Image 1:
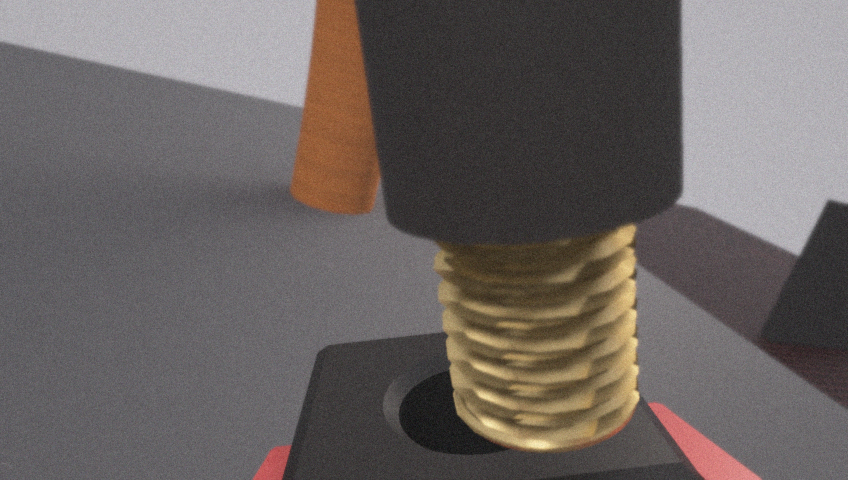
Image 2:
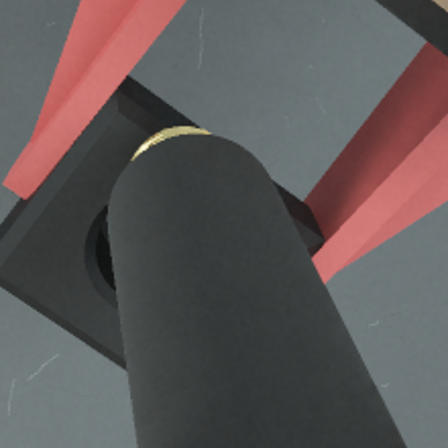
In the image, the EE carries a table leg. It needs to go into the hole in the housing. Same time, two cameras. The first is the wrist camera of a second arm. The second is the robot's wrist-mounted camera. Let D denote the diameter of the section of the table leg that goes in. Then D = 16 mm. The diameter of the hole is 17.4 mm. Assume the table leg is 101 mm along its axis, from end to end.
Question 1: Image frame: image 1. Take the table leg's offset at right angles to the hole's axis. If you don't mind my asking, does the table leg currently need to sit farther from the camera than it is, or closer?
farther
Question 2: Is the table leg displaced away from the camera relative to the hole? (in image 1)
No
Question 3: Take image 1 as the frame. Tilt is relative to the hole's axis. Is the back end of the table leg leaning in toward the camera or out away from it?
toward
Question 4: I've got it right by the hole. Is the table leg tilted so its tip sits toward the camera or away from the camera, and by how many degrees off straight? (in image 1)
Tip away from the camera, 2°
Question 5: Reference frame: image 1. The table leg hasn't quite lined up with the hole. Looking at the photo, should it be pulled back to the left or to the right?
It should be pulled back to the left.
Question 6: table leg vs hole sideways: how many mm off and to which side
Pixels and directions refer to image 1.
7.0 mm, right
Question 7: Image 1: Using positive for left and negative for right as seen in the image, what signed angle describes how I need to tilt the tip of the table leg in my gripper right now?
2°
